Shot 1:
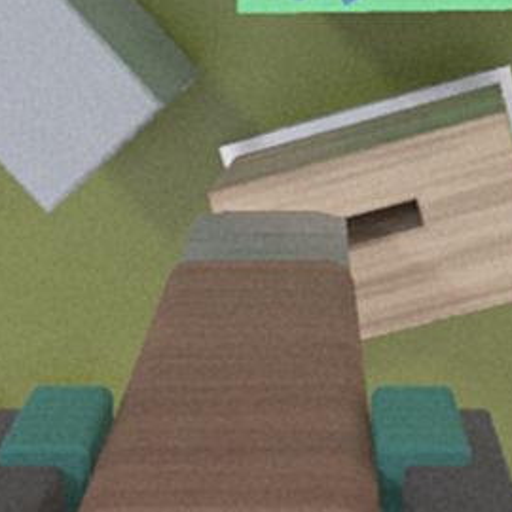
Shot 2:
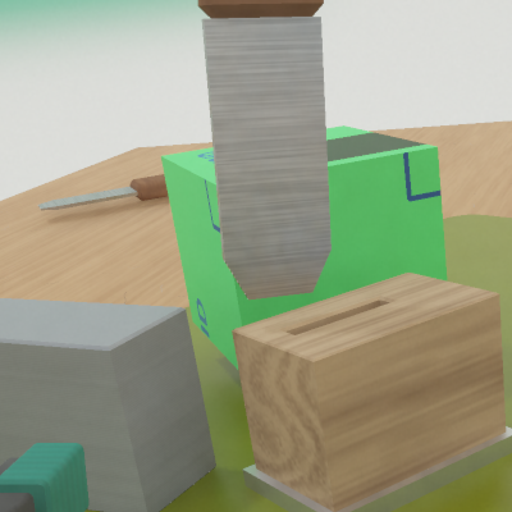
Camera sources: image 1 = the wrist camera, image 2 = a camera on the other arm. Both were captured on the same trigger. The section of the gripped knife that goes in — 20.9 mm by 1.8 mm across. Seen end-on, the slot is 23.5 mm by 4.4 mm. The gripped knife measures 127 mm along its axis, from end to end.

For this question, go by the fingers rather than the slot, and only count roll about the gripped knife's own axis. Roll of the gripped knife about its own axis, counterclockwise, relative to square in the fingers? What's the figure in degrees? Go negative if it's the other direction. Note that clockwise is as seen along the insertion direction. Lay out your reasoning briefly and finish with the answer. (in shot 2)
Across its leading end, its midline runs from (248, 299) to (312, 292)
Square in the fingers, that would run from (248, 299) to (312, 292)
So it's rolled about 0°
=> 0
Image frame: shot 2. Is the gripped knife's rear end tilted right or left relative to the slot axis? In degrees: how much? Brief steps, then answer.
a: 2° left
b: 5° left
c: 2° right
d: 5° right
Leading end at (280, 295)
30 mm back along its center line: (269, 131)
If it were straight, that would be at (256, 133)
The difference has a component of 13.6 px right
At about 5.58 px/mm, that's 13.6 / 5.58 = 2.4 mm
Its rear end leans asin(2.4 / 30) = 5° that way, so its leading end points left
=> d
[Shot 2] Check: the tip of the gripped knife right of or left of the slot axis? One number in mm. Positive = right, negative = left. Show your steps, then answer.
Leading end at (280, 295), slot at (339, 314)
Gap along the axis ≈ 5.0 mm
Pushed straight in, it lands at (284, 320)
Its miss has a component of 55.4 px left
Scale that way ≈ 5.15 px/mm
Offset = 55.4 / 5.15 = 10.8 mm
=> -10.8
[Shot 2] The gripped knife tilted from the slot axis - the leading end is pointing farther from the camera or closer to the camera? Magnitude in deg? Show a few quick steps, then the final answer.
Leading end at (280, 295)
30 mm back along its center line: (269, 131)
If it were straight, that would be at (256, 133)
The difference has a component of 1.0 px farther from the camera
At about 0.73 px/mm, that's 1.0 / 0.73 = 1.4 mm
Its rear end leans asin(1.4 / 30) = 3° that way, so its leading end points closer to the camera
=> 3° closer
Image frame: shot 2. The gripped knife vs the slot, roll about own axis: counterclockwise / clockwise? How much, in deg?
16° clockwise
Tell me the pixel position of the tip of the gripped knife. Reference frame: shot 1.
(271, 213)
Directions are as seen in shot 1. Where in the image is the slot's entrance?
(343, 233)
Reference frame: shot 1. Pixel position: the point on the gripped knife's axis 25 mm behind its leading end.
(266, 250)
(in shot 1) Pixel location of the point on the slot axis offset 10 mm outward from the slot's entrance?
(338, 249)
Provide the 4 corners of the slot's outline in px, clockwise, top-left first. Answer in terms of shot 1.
(263, 240), (416, 198), (424, 227), (272, 267)
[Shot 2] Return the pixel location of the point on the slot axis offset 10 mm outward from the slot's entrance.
(333, 264)
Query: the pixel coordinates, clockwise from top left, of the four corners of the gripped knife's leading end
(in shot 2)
(247, 299), (311, 291), (312, 292), (248, 300)
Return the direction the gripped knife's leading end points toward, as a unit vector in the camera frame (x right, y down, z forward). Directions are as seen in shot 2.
[0.03, 0.92, 0.39]
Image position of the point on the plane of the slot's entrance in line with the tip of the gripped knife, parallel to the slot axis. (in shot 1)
(275, 205)
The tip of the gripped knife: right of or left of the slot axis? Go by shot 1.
left
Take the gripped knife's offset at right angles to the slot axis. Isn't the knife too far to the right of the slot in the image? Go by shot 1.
No
